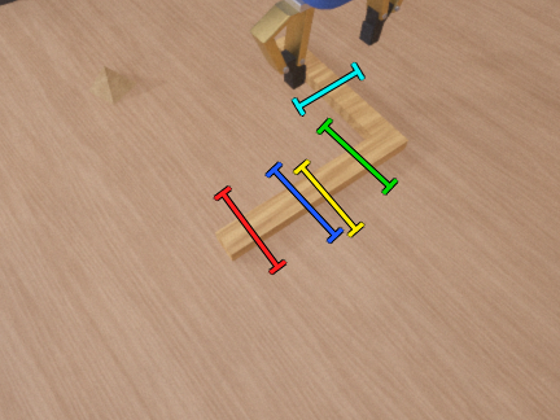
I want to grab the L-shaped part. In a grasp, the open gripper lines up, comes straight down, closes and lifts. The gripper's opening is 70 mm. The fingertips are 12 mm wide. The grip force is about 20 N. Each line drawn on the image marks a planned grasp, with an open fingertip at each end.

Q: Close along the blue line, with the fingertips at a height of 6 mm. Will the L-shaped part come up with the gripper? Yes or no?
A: Yes
